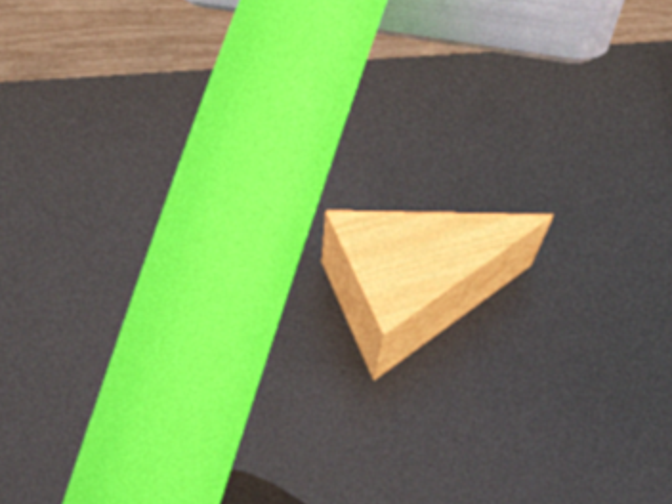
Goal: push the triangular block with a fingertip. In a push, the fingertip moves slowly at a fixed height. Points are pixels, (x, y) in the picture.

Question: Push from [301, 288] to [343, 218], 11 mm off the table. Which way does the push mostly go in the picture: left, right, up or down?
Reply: up

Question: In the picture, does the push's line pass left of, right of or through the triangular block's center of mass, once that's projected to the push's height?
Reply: Left of it

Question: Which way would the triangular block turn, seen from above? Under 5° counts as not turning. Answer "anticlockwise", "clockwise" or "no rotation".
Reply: clockwise
